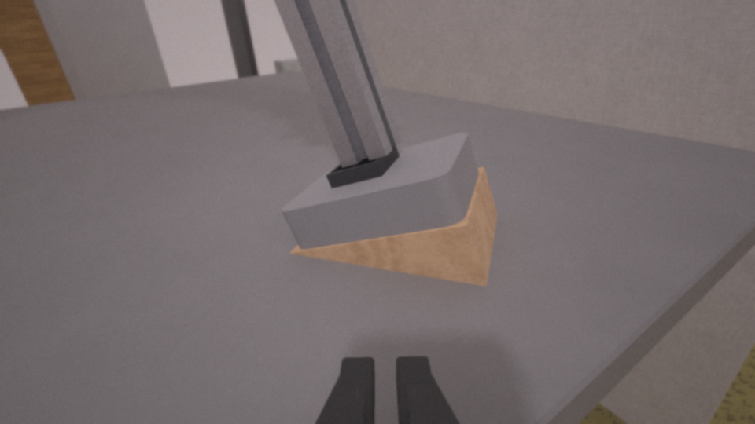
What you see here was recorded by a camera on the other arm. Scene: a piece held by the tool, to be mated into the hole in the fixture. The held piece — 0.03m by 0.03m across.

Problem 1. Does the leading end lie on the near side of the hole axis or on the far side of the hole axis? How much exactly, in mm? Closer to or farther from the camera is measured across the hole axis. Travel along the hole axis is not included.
Unclear from this view: probably between 4.0 mm to the near side and 10.0 mm to the far side. I'd look again from closer, or from another side.
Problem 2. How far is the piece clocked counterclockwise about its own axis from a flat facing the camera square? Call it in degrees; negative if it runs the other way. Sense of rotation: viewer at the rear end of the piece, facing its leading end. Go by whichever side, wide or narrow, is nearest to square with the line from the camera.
-26
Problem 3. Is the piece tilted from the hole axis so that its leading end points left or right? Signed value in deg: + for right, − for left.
0
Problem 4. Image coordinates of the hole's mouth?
(361, 158)
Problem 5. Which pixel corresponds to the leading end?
(372, 153)
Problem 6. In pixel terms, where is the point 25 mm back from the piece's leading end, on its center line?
(358, 114)
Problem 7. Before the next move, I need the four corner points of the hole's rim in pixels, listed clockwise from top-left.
(330, 173), (350, 156), (391, 145), (374, 161)
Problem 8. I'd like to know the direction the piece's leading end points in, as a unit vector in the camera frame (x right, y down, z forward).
[0.34, 0.88, 0.33]
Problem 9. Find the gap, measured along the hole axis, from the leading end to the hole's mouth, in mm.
0.3
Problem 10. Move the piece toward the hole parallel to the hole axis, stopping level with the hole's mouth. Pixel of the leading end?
(372, 154)
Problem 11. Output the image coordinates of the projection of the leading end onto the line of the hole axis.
(361, 158)
